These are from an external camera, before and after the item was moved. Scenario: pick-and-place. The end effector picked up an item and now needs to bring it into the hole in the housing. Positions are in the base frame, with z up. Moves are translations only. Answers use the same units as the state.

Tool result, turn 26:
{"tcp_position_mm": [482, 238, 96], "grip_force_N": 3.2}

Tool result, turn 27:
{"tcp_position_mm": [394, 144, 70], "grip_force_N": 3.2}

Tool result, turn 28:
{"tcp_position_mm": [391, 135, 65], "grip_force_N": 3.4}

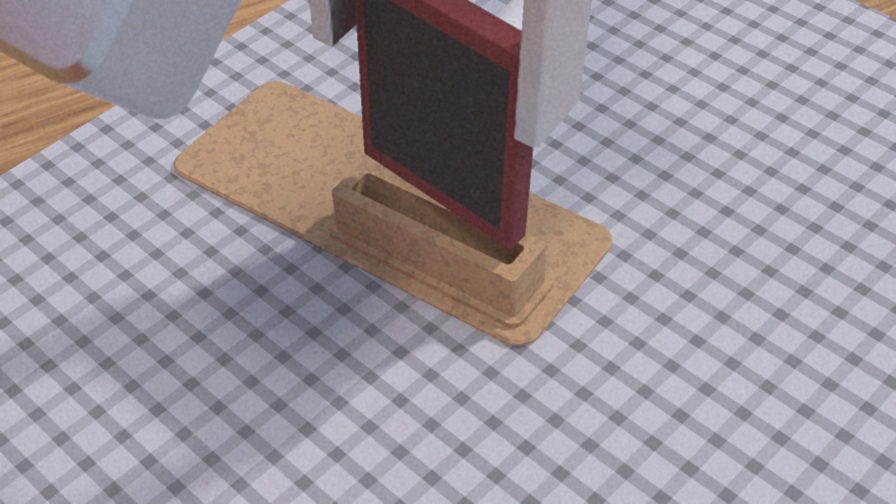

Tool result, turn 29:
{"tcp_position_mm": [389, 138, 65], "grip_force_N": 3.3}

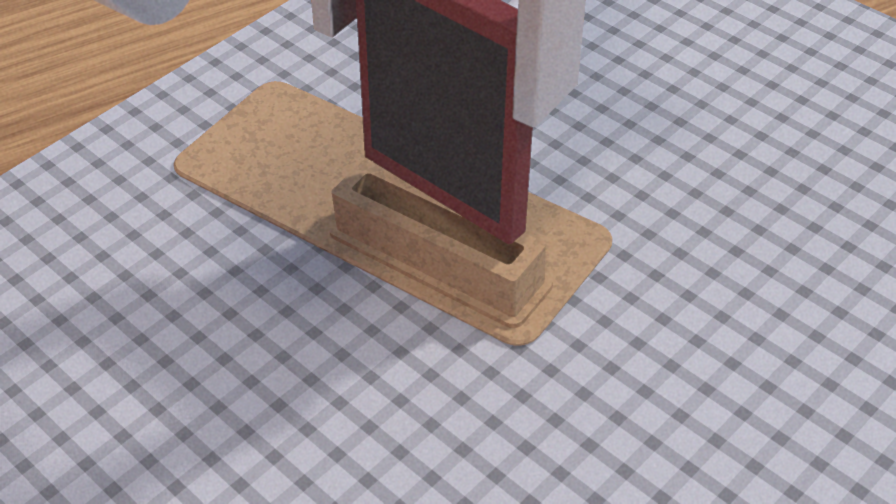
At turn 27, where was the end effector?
[394, 144, 70]

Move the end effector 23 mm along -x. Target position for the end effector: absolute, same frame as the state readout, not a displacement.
[366, 138, 65]
